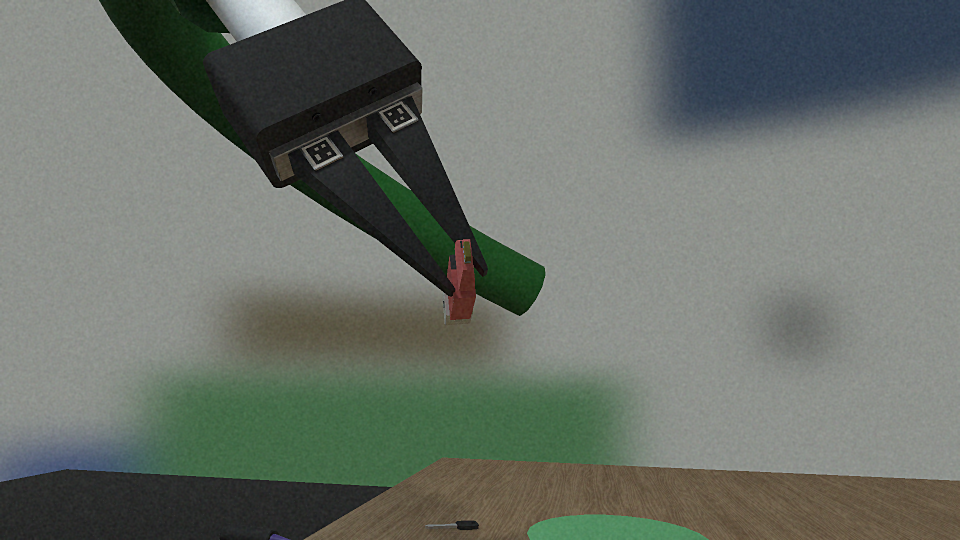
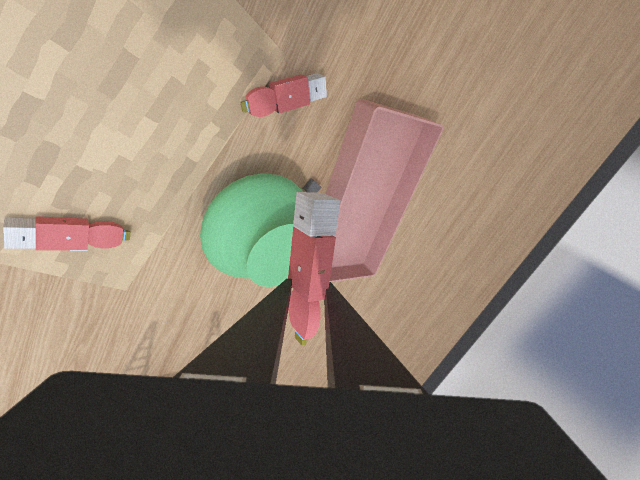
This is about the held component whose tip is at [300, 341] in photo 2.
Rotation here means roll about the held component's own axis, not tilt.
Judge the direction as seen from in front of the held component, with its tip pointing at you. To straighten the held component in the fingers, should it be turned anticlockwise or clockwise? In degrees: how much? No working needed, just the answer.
30° anticlockwise

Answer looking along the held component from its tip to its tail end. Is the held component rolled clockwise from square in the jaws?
yes

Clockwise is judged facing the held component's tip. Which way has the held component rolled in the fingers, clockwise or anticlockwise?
clockwise

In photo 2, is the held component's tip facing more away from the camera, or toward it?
away

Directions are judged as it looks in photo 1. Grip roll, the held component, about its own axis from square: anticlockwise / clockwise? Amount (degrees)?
30° clockwise
